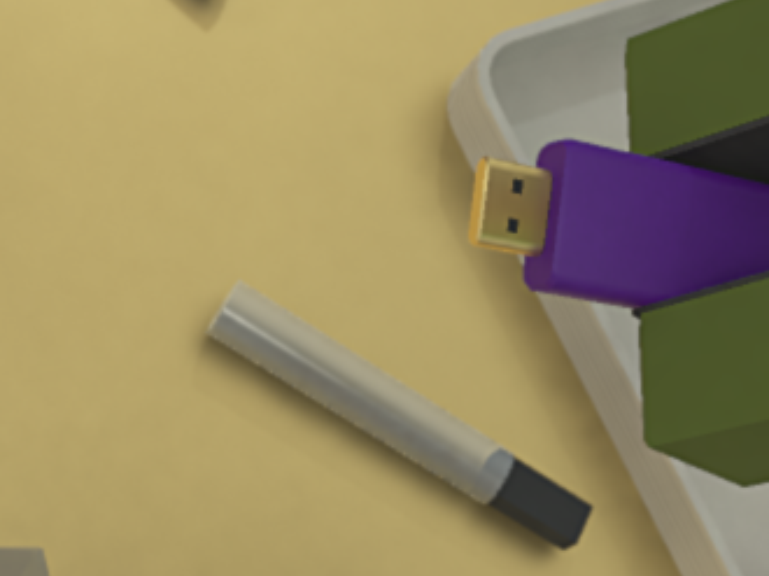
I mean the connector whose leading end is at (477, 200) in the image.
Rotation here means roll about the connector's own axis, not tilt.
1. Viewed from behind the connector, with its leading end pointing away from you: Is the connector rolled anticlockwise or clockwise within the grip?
Anticlockwise
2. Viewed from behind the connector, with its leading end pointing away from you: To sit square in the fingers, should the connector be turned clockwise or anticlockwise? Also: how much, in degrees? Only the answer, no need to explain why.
19° clockwise
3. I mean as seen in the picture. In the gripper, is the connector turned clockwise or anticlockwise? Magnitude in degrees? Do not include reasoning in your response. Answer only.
19° clockwise
